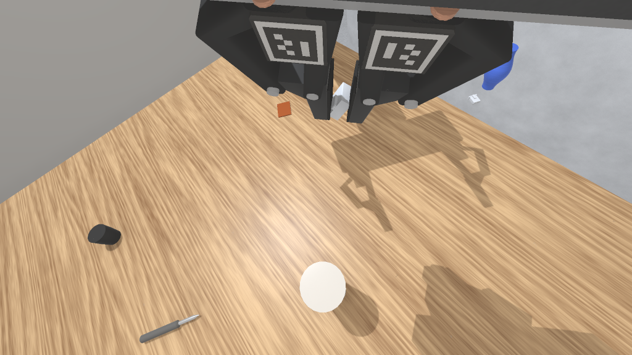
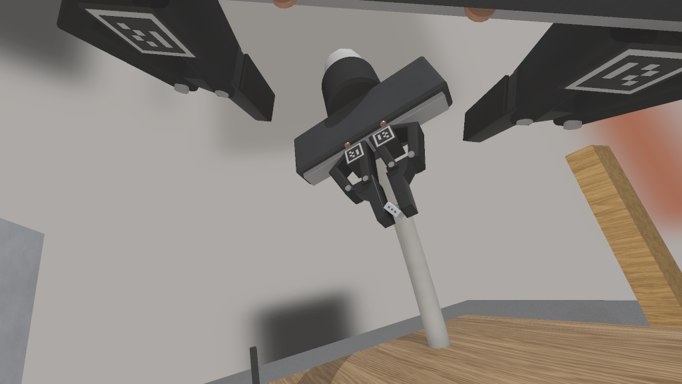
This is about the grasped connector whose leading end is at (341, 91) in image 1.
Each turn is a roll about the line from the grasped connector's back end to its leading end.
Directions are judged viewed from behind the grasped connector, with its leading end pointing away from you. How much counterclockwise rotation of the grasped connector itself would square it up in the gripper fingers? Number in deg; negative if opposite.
+28
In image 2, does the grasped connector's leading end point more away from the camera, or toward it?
Toward
